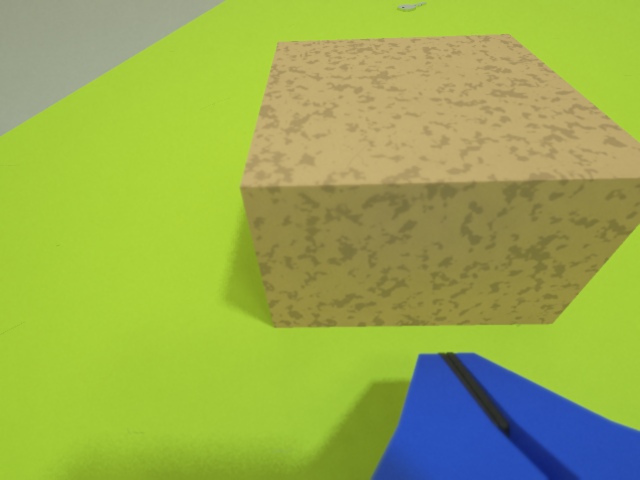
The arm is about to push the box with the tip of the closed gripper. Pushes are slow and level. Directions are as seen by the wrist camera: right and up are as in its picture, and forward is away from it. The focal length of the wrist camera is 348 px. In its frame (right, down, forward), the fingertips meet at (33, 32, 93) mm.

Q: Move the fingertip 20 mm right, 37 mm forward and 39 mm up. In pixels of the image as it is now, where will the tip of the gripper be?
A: (462, 221)

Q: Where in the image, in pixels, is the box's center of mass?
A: (401, 168)

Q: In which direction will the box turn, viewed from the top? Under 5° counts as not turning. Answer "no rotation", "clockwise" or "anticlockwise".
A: anticlockwise

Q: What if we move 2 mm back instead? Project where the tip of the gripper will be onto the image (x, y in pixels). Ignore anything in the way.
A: (447, 363)

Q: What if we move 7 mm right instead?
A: (472, 360)
